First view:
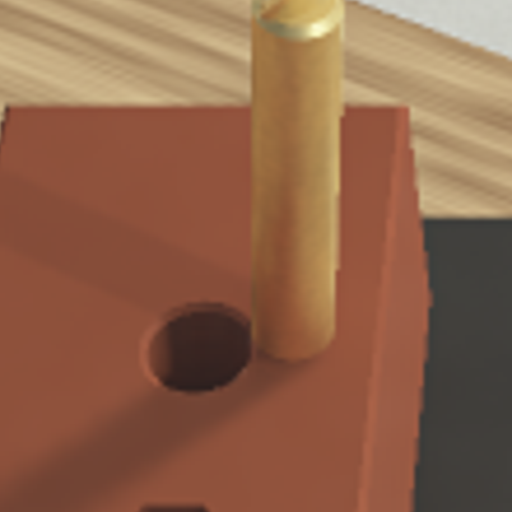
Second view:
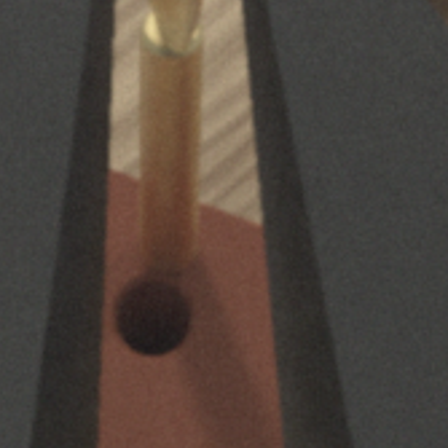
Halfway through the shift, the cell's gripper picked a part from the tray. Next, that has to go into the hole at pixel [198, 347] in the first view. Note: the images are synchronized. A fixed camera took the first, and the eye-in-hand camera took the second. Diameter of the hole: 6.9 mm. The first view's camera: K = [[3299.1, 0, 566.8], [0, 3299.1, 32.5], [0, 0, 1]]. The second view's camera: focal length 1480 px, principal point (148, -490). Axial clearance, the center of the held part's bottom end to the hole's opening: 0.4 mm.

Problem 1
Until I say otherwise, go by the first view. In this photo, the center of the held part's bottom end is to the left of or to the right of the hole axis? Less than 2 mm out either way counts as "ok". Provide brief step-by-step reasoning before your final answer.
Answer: Bottom at (292, 333), hole at (198, 347)
Gap along the axis ≈ 0.4 mm
Pushed straight in, it lands at (292, 337)
Its miss has a component of 94.9 px to the right
Scale that way ≈ 15.4 px/mm
Offset = 94.9 / 15.4 = 6.2 mm
Answer: Right
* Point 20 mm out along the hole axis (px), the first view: (158, 137)
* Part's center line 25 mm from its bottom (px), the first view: (296, 62)
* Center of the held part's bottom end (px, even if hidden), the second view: (168, 248)
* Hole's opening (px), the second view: (153, 315)
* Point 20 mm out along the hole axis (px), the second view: (146, 199)
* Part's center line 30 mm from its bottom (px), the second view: (171, 29)
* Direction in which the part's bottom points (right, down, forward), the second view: [0.00, 0.87, 0.49]
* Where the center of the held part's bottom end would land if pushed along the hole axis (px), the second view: (168, 251)
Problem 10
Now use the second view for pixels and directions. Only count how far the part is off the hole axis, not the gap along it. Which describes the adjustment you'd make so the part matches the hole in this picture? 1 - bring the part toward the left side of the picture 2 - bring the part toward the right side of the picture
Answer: 1
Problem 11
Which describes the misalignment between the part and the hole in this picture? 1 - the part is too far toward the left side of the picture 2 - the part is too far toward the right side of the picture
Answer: 2
